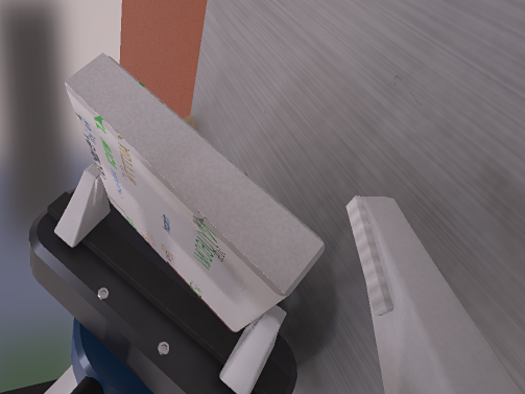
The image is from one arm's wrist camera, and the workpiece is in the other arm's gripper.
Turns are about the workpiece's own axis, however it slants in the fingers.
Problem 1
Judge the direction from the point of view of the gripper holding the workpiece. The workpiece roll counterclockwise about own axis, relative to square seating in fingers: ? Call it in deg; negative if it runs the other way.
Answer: 8

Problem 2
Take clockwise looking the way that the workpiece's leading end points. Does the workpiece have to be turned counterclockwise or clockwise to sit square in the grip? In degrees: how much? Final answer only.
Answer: clockwise, 8 degrees
